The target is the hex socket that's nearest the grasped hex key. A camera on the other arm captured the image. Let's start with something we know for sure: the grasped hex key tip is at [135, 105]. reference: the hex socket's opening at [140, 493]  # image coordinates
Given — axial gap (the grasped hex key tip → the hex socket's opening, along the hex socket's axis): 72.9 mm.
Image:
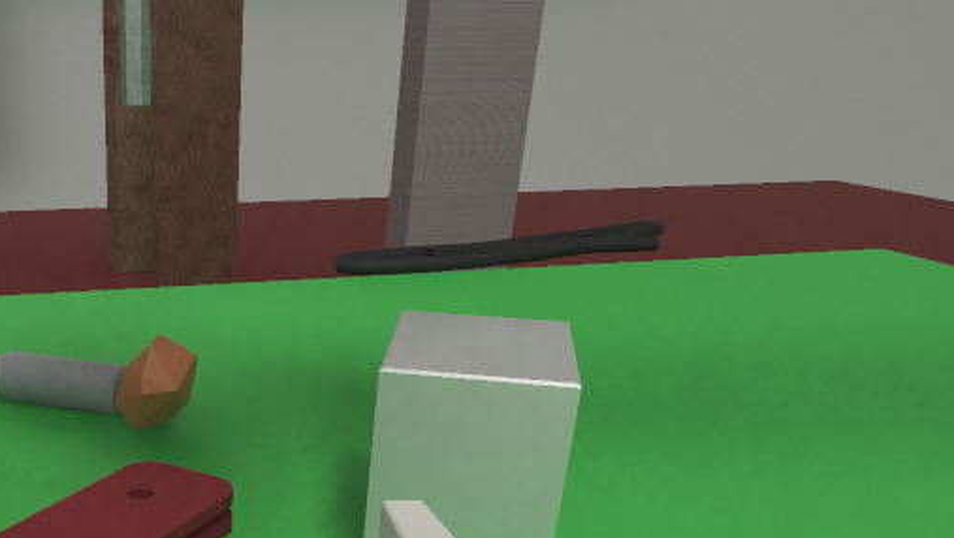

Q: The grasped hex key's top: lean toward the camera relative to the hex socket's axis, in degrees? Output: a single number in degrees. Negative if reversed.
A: 0

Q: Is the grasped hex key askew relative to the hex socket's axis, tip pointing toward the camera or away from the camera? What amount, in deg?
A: 0°

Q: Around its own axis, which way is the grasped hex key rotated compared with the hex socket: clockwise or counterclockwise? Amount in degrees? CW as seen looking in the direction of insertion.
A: Unclear from this view: probably between 15° clockwise and 15° counterclockwise. A closer look or another angle would help.
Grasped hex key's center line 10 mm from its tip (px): [134, 41]
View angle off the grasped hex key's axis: 86°
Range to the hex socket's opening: 21.4 cm
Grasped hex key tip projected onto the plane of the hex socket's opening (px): [141, 495]
